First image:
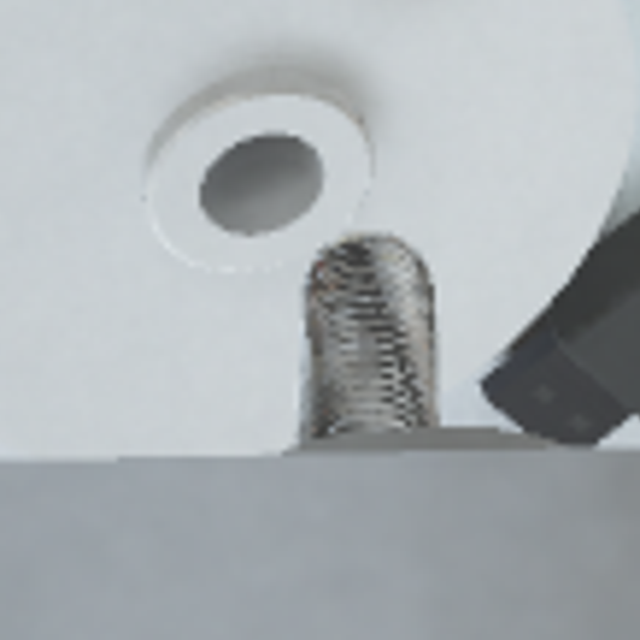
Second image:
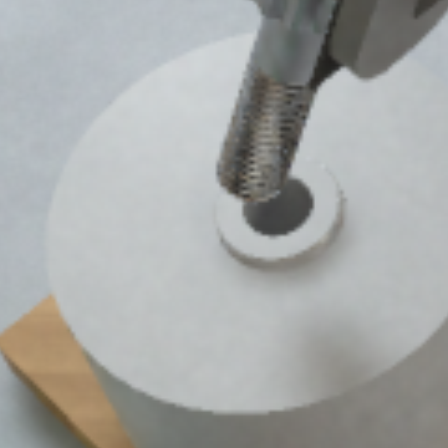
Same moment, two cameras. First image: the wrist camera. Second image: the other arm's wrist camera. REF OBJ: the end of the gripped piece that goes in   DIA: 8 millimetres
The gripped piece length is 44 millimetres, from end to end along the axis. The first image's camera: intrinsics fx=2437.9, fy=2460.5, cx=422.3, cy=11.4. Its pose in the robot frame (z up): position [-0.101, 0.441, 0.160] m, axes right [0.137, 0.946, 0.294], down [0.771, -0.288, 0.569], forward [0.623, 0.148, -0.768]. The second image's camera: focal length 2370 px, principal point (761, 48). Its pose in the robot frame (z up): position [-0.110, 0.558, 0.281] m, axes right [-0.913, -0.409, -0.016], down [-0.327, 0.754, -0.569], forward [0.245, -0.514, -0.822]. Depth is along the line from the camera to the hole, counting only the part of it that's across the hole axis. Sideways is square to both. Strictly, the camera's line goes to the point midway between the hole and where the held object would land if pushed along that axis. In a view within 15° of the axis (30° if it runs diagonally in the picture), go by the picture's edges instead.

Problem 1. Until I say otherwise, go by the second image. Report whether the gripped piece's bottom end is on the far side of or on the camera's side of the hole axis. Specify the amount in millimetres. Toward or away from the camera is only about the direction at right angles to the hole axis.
Camera's side, 3.4 mm
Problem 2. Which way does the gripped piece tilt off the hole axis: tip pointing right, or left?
Left
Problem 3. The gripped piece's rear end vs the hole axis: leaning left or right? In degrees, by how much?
Right, 21°
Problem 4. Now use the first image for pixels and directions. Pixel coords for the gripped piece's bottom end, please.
(368, 287)
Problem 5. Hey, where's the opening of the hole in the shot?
(262, 185)
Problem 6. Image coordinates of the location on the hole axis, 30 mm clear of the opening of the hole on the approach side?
(395, 529)
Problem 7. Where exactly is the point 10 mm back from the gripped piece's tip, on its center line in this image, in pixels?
(368, 372)
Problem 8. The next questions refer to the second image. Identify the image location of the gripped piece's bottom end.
(250, 175)
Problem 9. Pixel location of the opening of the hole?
(277, 205)
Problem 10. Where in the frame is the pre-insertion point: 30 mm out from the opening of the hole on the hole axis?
(226, 61)
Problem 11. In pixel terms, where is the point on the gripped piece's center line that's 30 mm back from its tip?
(304, 10)
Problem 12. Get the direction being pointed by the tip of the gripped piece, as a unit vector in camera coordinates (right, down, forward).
[-0.34, 0.61, 0.72]
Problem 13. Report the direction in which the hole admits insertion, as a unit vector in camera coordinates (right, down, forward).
[0.02, 0.57, 0.82]
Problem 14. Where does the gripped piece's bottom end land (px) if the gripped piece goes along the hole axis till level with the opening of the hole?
(272, 233)
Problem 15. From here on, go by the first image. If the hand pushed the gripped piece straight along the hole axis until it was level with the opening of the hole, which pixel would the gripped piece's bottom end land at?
(312, 153)
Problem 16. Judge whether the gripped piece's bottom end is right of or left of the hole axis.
Right
